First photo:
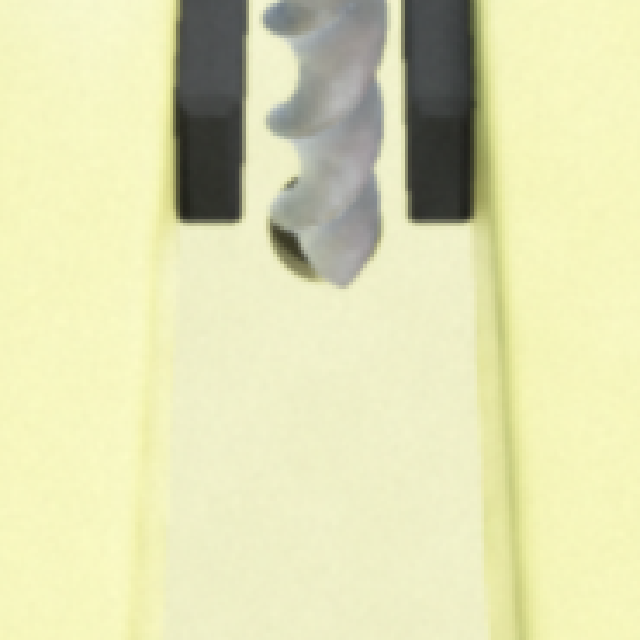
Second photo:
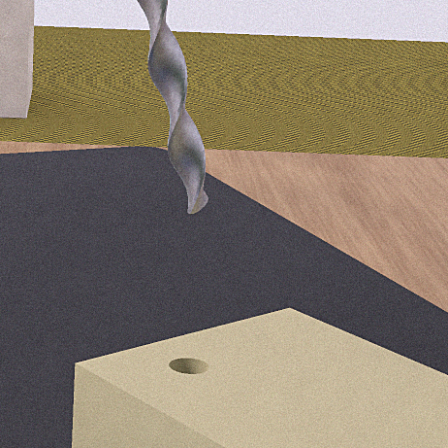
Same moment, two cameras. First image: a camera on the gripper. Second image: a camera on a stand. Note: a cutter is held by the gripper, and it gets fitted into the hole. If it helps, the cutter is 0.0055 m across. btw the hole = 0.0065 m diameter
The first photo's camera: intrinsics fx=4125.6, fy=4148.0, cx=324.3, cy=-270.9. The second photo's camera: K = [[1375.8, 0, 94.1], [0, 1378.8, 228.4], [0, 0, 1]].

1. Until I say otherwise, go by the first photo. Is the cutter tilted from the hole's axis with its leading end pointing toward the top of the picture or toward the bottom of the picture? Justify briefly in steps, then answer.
Leading end at (324, 239)
30 mm back along its center line: (324, 39)
If it were straight, that would be at (332, 274)
The difference has a component of 233.0 px toward the top of the picture
At about 23.4 px/mm, that's 233.0 / 23.4 = 10.0 mm
Its tail end leans asin(10.0 / 30) = 19° that way, so its leading end points toward the bottom of the picture
=> Down
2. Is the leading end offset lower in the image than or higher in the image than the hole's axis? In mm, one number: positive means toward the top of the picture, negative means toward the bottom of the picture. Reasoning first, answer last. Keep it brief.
Leading end at (324, 239), hole at (325, 225)
Gap along the axis ≈ 26.9 mm
Pushed straight in, it lands at (319, 215)
Its miss has a component of 10.5 px toward the top of the picture
Scale that way ≈ 17.86 px/mm
Offset = 10.5 / 17.86 = 0.6 mm
=> 0.6
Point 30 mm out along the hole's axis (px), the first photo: (332, 254)
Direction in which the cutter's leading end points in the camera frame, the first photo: [0.00, 0.40, 0.92]
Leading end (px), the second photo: (198, 204)
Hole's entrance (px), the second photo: (189, 365)
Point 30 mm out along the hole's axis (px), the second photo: (200, 184)
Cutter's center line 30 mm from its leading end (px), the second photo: (157, 24)
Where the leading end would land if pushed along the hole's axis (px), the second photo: (187, 367)
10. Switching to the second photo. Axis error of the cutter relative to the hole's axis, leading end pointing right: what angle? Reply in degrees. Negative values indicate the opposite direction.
14
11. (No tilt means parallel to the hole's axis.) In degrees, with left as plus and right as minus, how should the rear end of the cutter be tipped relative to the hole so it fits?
-14°
